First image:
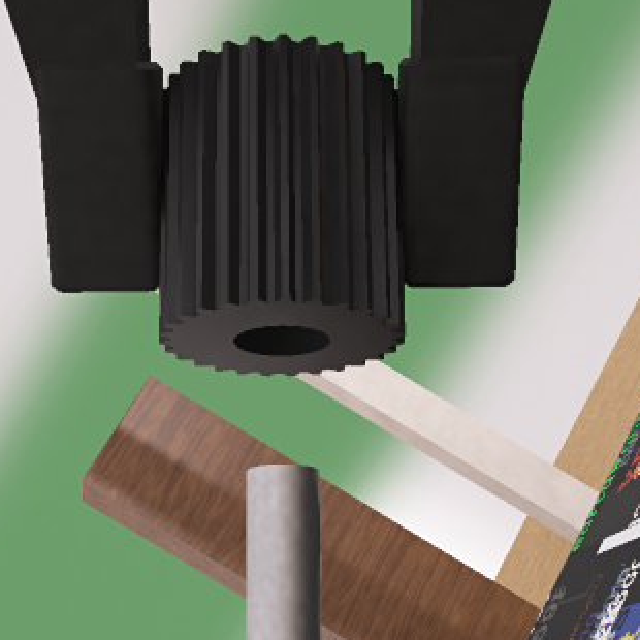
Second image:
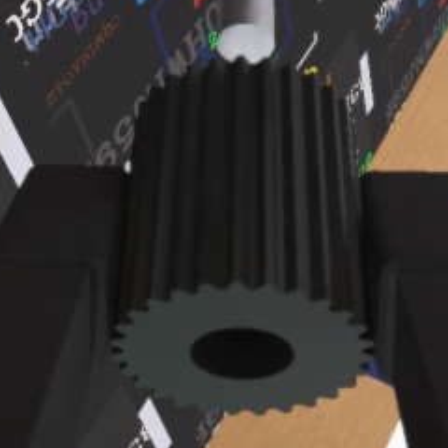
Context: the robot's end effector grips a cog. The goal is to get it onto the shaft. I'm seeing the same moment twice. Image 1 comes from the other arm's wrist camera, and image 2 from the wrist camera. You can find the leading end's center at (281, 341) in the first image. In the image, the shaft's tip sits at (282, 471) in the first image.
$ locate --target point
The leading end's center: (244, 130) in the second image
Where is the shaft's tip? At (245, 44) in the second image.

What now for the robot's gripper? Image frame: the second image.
It's lined up and straight, so push it straight on.
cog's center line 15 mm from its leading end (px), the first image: (280, 169)
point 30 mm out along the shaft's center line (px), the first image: (280, 122)
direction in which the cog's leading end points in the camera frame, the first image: [0.01, 0.97, -0.22]
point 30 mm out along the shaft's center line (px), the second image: (242, 330)
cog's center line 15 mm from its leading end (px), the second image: (242, 279)
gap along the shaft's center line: 10.7 mm
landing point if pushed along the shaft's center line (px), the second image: (245, 44)
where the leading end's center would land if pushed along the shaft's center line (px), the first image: (282, 471)
